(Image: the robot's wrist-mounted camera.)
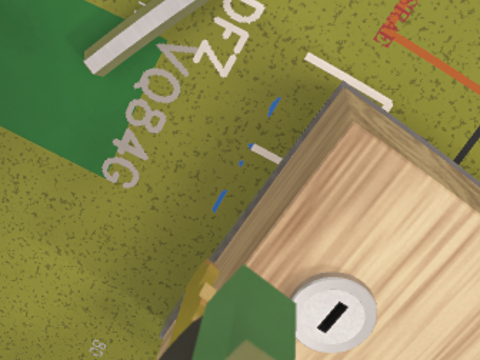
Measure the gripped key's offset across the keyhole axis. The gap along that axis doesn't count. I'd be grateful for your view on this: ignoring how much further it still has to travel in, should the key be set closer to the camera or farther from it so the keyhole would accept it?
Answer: farther
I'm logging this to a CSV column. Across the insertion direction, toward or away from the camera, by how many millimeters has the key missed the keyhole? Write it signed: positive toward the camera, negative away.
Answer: 15
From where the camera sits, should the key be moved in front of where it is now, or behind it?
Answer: behind
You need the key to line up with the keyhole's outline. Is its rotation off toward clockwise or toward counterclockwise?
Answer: It's off toward clockwise.
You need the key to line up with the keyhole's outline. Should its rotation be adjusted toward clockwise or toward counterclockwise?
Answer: It should be adjusted toward counterclockwise.
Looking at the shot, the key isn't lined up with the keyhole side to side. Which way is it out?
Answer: Left
